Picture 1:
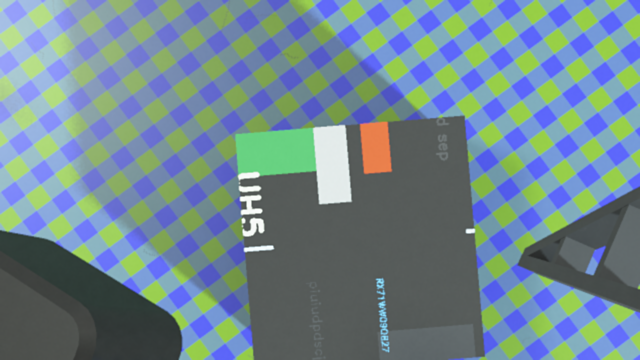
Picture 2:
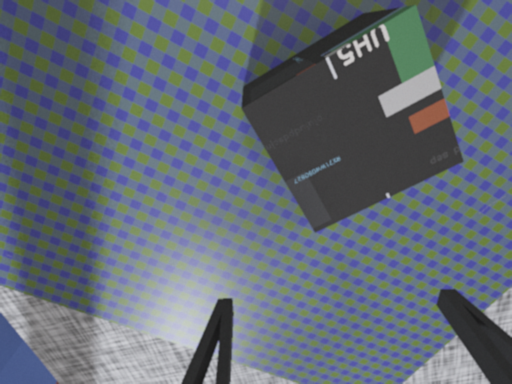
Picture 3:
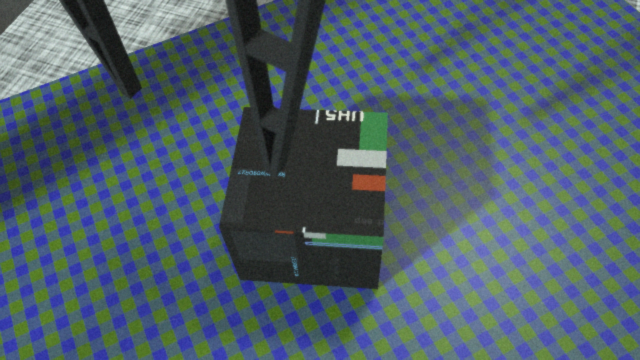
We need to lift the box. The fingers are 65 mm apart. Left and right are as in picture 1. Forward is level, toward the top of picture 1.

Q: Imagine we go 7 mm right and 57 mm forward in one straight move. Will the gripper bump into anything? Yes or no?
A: No
